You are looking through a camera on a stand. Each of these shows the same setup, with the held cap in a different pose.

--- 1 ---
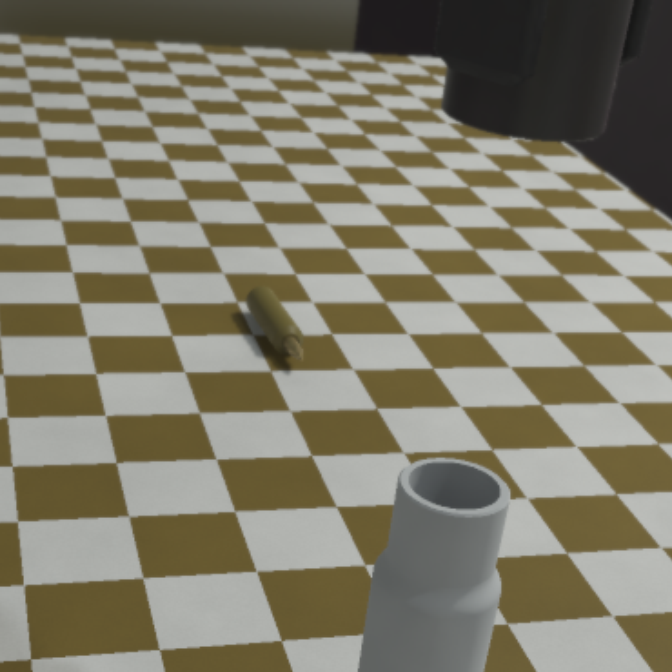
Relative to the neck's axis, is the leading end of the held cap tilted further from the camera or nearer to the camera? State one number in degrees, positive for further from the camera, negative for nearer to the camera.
0
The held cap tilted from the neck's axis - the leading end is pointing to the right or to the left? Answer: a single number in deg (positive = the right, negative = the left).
0
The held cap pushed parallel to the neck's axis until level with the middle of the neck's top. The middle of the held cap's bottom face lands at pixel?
(454, 485)
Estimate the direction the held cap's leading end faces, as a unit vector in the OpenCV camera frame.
[-0.10, 0.83, 0.54]

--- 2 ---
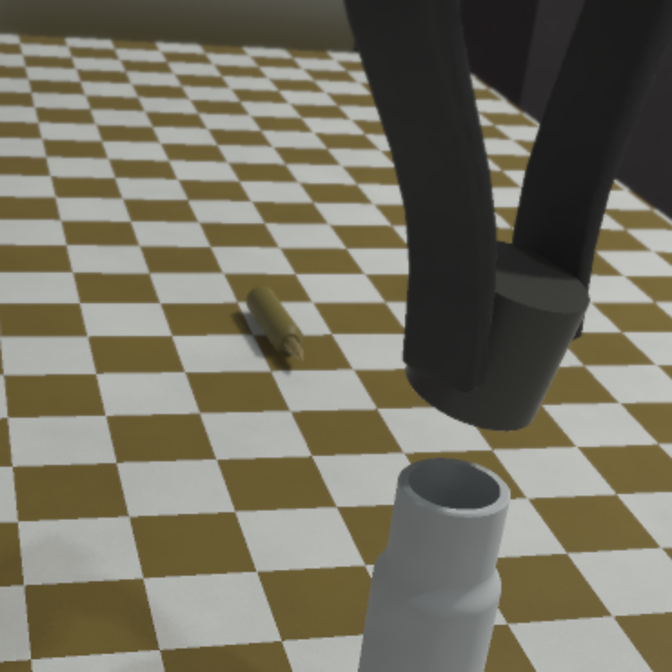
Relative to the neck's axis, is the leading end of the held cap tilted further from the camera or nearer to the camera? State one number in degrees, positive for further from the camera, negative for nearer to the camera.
+1
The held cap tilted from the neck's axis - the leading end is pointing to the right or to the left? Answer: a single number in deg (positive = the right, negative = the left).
-12
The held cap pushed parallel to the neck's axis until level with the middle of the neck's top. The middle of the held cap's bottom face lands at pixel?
(457, 458)
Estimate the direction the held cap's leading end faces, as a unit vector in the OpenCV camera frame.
[-0.30, 0.76, 0.57]

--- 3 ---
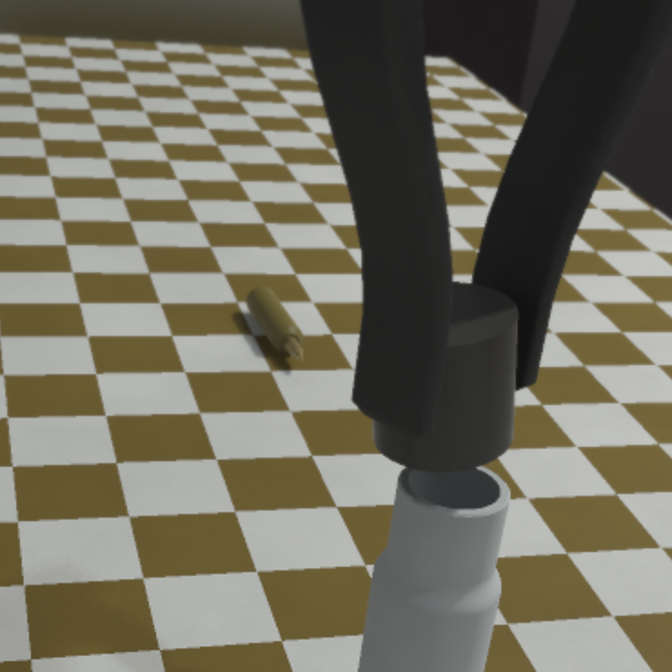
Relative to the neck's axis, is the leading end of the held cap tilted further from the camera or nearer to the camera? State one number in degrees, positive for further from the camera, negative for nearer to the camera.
+4
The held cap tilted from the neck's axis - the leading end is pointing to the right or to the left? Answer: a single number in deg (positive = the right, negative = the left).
+8
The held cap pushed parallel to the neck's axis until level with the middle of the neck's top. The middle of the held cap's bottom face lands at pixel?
(436, 473)
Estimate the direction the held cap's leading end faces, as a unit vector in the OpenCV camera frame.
[0.05, 0.81, 0.58]

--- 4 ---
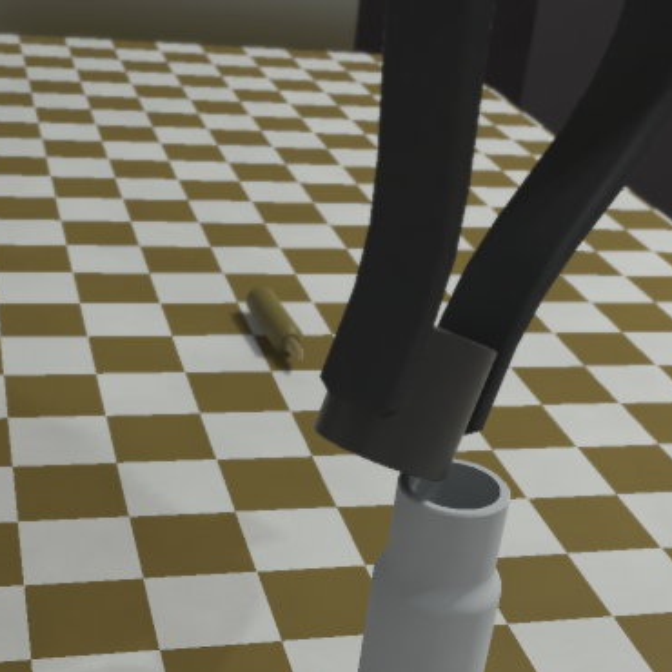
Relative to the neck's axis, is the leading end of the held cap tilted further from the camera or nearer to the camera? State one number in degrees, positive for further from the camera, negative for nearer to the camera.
-21
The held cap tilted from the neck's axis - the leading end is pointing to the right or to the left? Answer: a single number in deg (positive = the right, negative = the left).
-13
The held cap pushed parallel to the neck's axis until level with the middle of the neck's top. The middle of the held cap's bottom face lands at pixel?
(375, 479)
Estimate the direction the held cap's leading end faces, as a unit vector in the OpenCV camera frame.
[-0.36, 0.91, 0.22]

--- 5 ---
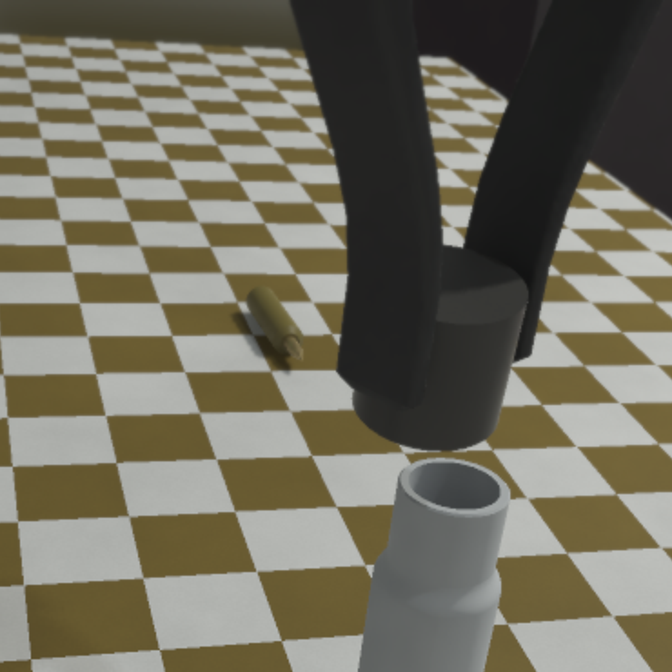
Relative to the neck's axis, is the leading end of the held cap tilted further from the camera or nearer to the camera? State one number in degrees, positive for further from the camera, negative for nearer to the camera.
+8
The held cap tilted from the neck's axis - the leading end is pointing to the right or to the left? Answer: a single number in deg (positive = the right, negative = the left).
-2
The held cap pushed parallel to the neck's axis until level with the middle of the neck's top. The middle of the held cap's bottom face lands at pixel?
(411, 493)
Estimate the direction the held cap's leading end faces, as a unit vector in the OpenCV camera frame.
[-0.11, 0.75, 0.65]

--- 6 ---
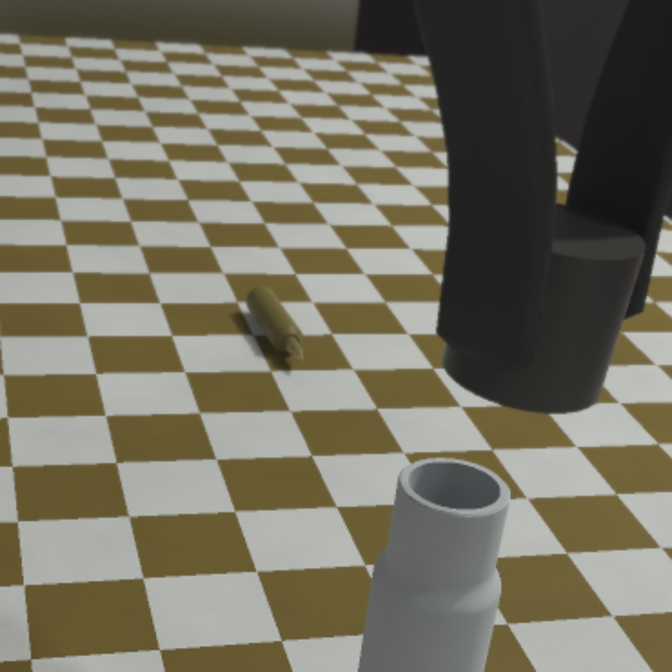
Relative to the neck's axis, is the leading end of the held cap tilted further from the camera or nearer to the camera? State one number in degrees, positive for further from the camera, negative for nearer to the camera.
-1
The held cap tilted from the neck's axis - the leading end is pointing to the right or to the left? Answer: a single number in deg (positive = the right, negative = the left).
-3
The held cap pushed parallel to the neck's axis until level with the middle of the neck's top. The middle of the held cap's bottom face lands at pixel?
(486, 540)
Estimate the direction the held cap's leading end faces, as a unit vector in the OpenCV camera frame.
[-0.16, 0.83, 0.53]

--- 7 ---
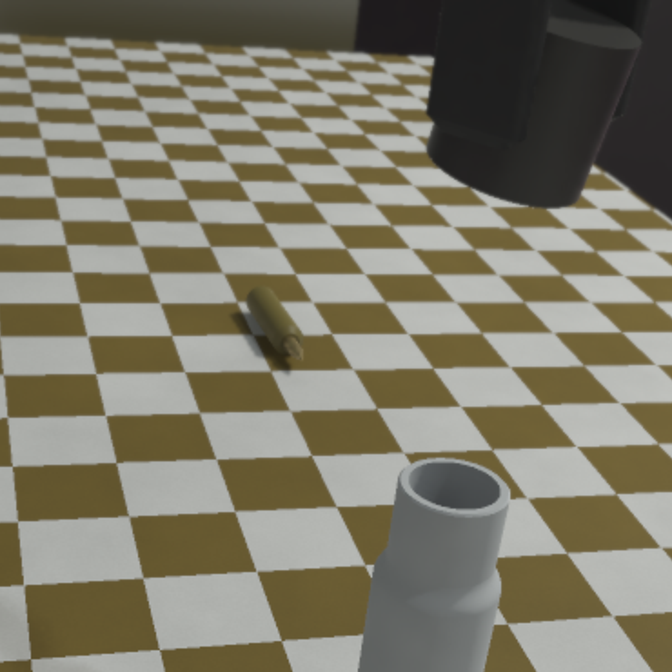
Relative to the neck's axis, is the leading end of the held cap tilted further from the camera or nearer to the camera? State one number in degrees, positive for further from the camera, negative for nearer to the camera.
+3
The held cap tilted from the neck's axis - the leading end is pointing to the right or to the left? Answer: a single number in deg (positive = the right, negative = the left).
-10
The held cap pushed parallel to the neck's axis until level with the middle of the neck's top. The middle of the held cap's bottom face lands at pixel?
(445, 486)
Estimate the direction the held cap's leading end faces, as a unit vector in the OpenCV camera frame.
[-0.26, 0.77, 0.59]

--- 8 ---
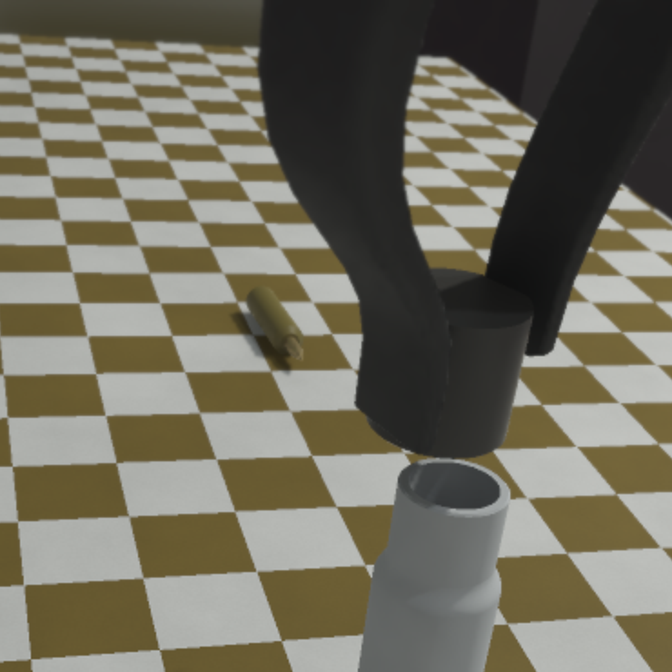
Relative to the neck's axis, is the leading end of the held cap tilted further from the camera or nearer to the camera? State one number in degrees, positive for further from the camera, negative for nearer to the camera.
+1
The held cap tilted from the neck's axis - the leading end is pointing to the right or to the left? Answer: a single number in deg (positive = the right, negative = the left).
-1
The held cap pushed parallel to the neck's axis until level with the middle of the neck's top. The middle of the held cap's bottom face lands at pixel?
(426, 476)
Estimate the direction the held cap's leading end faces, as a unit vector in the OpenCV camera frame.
[-0.12, 0.83, 0.55]
